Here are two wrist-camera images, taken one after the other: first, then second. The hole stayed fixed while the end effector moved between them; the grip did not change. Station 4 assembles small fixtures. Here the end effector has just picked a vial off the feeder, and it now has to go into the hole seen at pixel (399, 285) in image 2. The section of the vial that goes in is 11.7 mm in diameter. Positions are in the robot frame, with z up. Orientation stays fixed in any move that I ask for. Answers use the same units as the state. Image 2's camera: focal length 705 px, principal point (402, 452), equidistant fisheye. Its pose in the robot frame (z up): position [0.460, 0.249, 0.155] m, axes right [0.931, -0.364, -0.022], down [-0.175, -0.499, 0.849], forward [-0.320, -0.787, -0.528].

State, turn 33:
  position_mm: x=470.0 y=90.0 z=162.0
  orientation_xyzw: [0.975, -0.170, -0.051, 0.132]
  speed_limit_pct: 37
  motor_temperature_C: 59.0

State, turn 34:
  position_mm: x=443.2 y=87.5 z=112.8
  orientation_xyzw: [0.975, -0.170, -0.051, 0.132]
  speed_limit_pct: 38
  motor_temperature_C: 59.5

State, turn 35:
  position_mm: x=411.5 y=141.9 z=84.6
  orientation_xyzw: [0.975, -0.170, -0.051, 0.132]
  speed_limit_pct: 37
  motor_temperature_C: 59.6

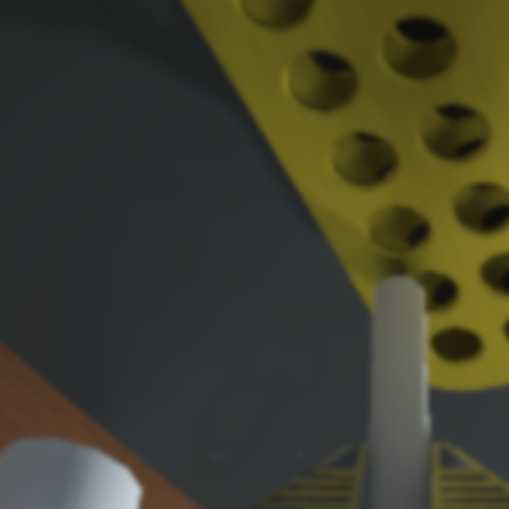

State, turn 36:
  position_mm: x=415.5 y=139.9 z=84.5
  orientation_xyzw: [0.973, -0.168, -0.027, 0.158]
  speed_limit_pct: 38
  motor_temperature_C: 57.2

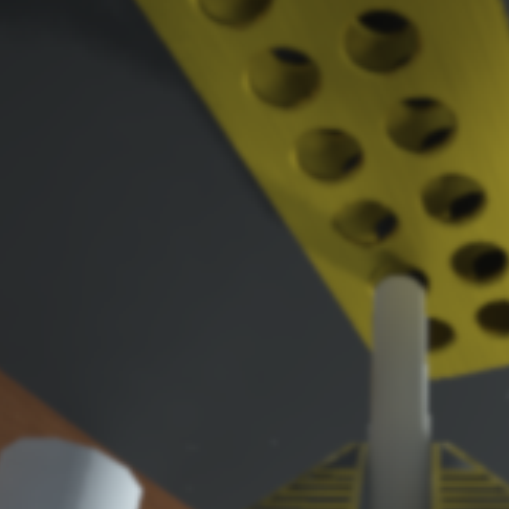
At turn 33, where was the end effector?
x=470.0 y=90.0 z=162.0

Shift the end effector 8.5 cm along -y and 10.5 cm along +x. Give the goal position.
x=520.5 y=54.9 z=84.5

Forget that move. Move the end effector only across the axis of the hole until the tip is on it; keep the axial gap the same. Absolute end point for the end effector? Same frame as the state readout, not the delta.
x=414.8 y=138.1 z=84.5
